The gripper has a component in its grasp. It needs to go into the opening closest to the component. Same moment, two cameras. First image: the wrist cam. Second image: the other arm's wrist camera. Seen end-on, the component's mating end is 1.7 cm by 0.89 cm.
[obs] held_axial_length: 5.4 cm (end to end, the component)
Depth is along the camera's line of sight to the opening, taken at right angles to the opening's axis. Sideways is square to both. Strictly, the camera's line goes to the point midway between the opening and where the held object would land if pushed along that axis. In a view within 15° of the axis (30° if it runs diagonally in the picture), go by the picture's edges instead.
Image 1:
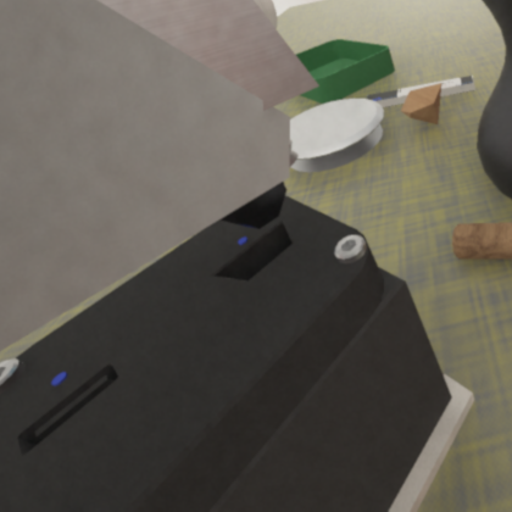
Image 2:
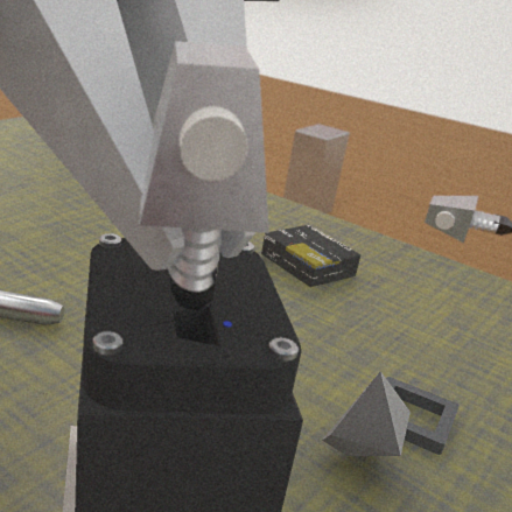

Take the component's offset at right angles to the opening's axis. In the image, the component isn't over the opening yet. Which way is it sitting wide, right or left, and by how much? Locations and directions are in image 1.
Right, 4 mm
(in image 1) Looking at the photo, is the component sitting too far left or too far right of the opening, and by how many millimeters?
Too far right, 4 mm
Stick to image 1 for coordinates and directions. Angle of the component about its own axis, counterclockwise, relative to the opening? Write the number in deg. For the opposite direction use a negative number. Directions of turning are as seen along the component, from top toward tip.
-3
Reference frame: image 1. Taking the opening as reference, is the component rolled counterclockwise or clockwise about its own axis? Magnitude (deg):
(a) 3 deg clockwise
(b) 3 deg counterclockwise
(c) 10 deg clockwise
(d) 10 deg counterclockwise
a
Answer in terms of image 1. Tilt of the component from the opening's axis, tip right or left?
Left
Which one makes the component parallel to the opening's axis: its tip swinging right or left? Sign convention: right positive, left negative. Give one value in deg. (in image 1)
+2
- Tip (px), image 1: (265, 219)
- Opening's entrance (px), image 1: (260, 253)
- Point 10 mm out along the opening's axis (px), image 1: (238, 222)
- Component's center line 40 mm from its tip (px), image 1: (163, 39)
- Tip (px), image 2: (187, 301)
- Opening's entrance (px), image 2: (194, 323)
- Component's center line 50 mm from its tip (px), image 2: (211, 77)
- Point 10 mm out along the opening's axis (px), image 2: (199, 287)
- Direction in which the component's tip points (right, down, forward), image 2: [-0.07, 0.87, 0.50]
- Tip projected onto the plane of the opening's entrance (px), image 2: (183, 332)
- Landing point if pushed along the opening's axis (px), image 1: (281, 245)
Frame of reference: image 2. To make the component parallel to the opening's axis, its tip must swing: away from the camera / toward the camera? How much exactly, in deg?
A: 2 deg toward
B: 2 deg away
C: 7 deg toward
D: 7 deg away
A
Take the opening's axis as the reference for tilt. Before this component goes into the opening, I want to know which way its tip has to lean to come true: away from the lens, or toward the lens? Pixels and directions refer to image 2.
Toward the lens
